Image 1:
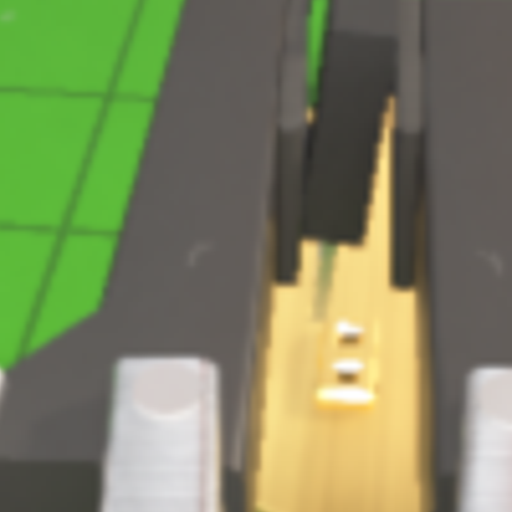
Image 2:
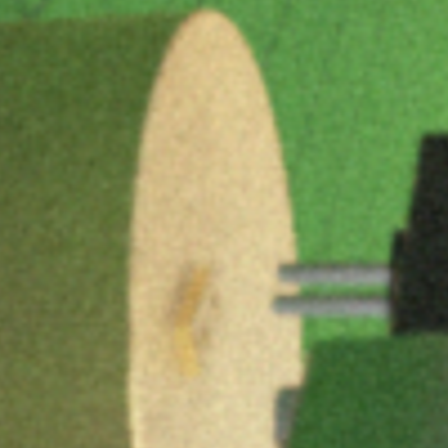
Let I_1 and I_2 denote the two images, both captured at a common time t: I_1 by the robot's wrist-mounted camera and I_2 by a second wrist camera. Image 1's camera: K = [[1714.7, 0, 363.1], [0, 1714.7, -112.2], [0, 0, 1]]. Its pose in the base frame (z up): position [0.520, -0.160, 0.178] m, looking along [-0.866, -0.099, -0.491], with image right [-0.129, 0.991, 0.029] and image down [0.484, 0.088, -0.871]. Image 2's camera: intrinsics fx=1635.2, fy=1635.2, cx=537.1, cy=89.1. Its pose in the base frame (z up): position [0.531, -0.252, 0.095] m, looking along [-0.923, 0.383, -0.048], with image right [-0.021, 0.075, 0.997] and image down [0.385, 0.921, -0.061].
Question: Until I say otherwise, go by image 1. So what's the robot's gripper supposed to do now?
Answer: Swing the held plug's tail end 6.0° left and 3.2° to the near side, pivoting on its tip. Twist it 2.5° clockwise, as seen from its tail end. Move the held plug 3.0 mm right. Then guide it straight in.

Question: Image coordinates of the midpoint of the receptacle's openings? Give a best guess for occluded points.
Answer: (347, 354)

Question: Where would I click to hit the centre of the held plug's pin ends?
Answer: (319, 300)

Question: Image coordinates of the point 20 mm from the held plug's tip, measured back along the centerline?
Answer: (345, 130)

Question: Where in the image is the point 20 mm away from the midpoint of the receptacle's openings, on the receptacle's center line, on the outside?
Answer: (353, 196)

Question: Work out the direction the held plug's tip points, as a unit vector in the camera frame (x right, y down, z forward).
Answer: [-0.13, 0.89, 0.44]

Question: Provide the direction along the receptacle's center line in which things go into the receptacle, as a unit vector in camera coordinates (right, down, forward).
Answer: [-0.03, 0.87, 0.49]

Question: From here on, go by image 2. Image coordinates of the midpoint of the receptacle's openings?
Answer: (210, 320)

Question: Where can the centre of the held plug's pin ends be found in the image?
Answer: (275, 288)

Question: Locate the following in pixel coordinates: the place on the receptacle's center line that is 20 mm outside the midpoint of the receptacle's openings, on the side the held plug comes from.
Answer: (418, 308)

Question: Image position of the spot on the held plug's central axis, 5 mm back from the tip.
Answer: (328, 288)

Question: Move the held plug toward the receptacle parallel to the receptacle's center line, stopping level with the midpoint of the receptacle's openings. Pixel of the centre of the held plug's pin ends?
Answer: (206, 292)

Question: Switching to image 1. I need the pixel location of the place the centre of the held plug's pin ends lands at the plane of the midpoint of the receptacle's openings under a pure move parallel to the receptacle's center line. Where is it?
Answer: (318, 350)
